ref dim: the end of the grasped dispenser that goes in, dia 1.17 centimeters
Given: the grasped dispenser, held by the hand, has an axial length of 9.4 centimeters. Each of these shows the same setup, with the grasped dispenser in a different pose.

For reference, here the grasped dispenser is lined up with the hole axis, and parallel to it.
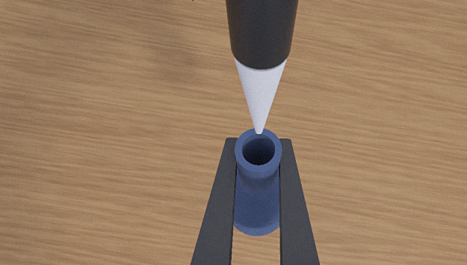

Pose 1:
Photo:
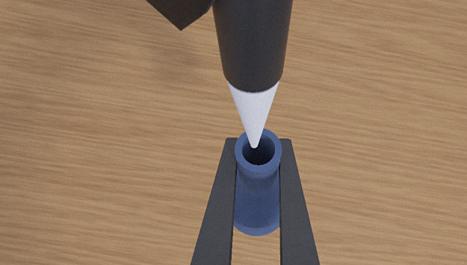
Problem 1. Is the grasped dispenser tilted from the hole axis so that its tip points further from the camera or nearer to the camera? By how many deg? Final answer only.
0°
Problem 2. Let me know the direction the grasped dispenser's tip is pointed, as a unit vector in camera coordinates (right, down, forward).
[-0.04, 0.44, 0.90]
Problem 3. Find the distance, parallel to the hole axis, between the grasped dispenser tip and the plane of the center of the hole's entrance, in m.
0.015 m

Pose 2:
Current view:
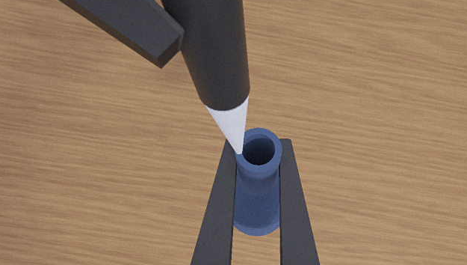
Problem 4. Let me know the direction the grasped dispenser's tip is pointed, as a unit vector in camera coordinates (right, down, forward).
[-0.01, 0.44, 0.90]
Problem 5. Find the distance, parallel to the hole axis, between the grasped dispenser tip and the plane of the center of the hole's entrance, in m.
0.006 m

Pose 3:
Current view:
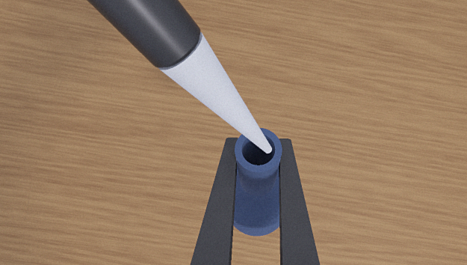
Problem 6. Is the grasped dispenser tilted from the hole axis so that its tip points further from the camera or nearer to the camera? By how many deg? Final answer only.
nearer, 13°
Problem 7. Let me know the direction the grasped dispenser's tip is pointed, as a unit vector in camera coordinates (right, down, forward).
[0.45, 0.57, 0.68]
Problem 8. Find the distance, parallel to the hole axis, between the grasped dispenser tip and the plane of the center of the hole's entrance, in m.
0.022 m

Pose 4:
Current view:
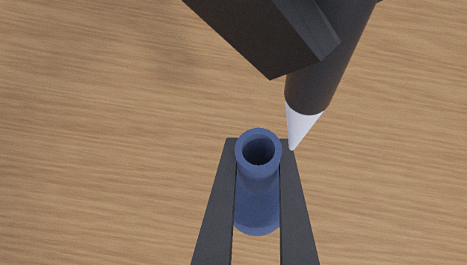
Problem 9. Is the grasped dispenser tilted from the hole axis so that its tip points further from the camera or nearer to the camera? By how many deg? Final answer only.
further, 2°
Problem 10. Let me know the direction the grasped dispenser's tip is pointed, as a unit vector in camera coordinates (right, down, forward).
[-0.02, 0.40, 0.92]
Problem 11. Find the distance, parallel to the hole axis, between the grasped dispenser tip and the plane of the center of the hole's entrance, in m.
0.000 m

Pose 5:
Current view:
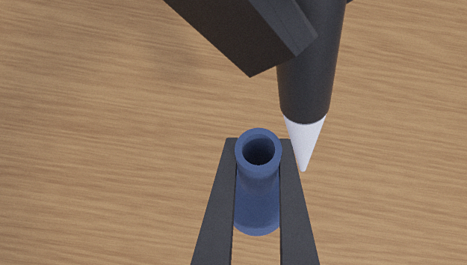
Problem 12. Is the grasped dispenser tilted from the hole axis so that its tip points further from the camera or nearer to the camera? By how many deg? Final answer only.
nearer, 3°
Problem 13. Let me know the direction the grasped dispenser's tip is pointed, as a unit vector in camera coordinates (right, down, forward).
[0.09, 0.51, 0.85]
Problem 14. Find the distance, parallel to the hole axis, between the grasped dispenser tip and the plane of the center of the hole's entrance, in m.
0.003 m

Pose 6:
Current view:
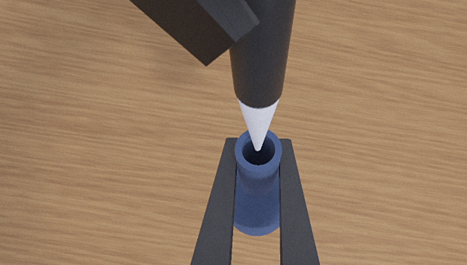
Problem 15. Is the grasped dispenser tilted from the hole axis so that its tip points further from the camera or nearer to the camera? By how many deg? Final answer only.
0°
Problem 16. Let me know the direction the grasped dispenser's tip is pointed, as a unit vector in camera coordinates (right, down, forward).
[-0.04, 0.44, 0.90]
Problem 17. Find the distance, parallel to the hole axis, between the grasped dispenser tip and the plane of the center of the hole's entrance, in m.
0.002 m

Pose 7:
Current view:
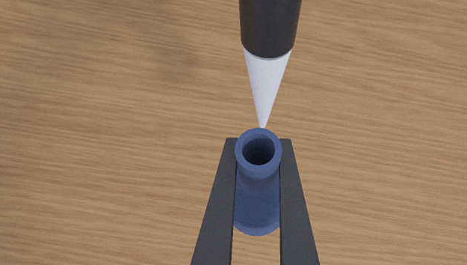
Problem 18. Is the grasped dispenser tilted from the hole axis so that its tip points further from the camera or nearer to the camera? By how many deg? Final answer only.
nearer, 2°
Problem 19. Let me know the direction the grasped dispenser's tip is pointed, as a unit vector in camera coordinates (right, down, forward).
[-0.05, 0.47, 0.88]
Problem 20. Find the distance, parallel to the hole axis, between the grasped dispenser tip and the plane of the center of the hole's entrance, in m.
0.013 m
